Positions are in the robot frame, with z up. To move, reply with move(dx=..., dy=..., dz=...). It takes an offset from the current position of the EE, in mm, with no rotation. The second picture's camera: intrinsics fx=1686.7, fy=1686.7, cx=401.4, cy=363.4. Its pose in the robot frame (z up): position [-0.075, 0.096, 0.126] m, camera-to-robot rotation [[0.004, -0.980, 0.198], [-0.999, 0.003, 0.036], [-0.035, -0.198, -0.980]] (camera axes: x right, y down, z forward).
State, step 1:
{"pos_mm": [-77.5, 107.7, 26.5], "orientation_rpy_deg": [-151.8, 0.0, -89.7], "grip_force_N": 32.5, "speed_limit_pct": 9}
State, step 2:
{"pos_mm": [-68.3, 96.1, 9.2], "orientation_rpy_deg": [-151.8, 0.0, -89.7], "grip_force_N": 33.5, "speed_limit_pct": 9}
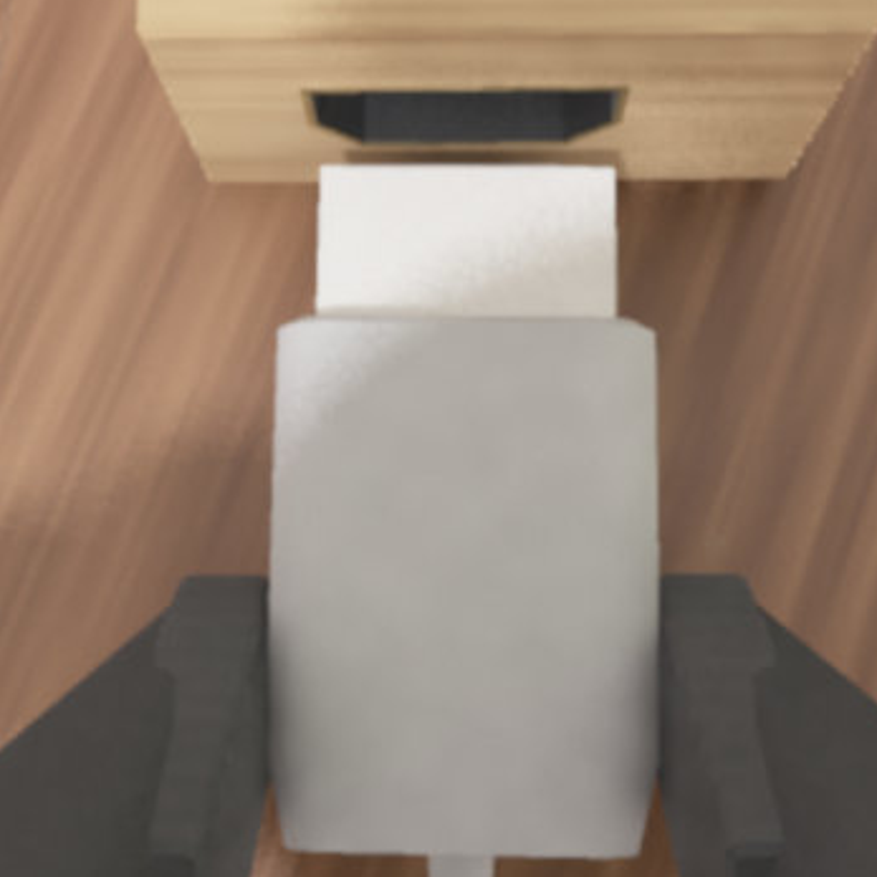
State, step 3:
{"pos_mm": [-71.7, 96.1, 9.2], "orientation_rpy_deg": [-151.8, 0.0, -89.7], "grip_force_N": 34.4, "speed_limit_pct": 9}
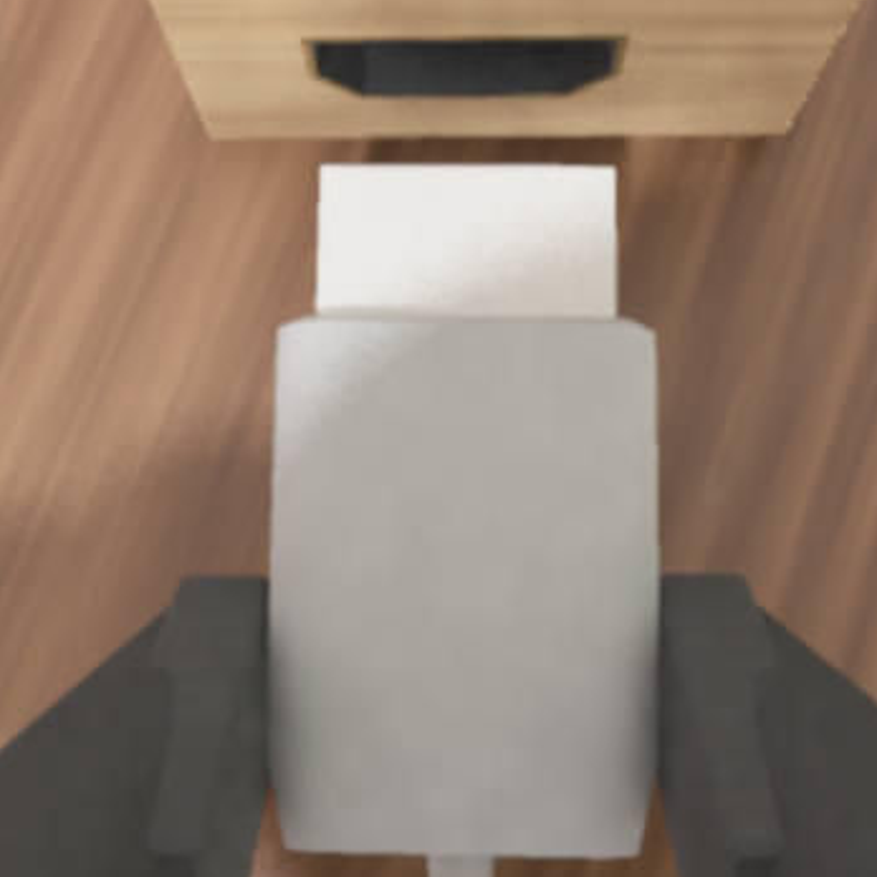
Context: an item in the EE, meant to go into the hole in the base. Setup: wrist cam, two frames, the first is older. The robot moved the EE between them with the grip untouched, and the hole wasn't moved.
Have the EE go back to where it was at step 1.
move(dx=-5.8, dy=11.6, dz=17.3)

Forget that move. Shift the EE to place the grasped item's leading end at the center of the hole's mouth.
move(dx=6.7, dy=0.2, dz=5.5)

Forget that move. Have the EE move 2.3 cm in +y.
move(dx=0.0, dy=23.0, dz=0.0)
